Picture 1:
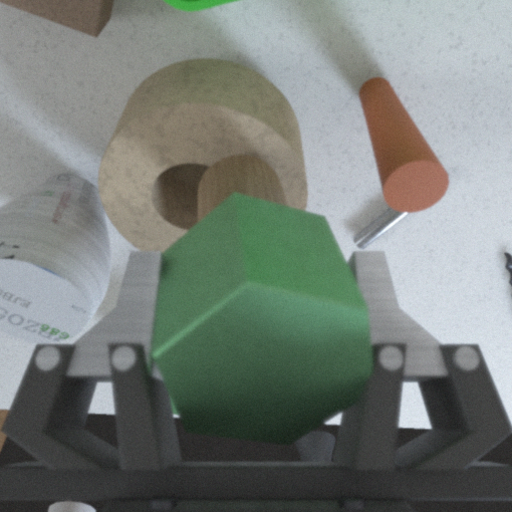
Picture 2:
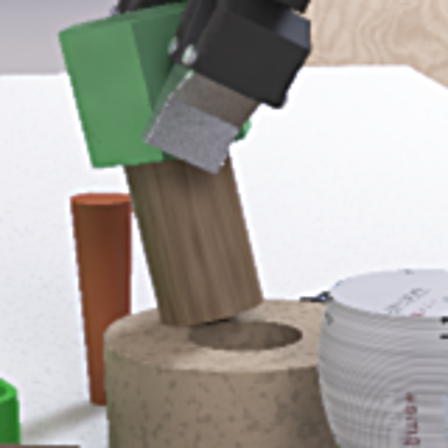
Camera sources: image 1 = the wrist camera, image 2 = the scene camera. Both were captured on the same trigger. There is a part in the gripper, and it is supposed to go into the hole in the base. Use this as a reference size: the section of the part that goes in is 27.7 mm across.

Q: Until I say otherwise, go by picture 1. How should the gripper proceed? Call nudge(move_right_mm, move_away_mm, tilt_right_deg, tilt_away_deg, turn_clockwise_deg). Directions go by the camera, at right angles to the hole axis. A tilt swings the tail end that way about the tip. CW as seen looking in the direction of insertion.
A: nudge(-15.0, 6.6, -5, 11, 0)
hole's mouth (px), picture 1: (194, 199)
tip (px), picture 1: (240, 194)
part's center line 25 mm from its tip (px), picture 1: (246, 233)
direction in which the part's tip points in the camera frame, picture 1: [-0.11, -0.51, 0.85]
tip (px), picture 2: (212, 310)
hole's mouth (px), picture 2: (245, 335)
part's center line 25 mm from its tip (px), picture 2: (190, 217)
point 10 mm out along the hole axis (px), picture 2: (244, 297)
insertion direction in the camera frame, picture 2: [-0.02, 0.94, 0.33]
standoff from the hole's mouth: 3.0 mm
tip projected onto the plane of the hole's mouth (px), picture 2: (213, 321)
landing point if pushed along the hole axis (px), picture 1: (240, 188)
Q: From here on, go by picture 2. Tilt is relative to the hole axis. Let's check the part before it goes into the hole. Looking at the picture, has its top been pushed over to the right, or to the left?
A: Left
